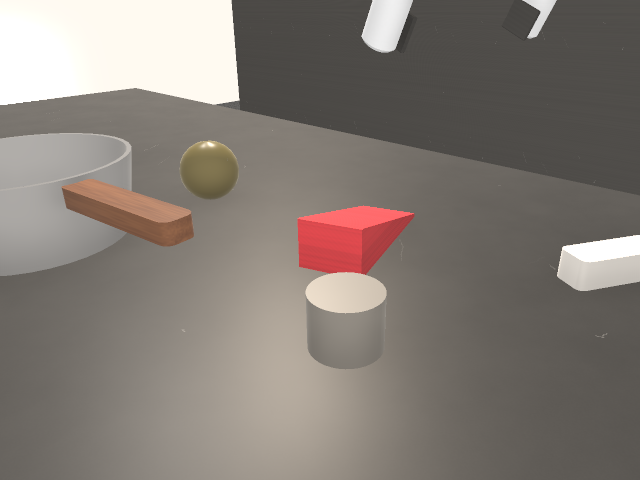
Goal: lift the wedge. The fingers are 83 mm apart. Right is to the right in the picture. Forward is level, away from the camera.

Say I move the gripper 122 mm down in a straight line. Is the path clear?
No
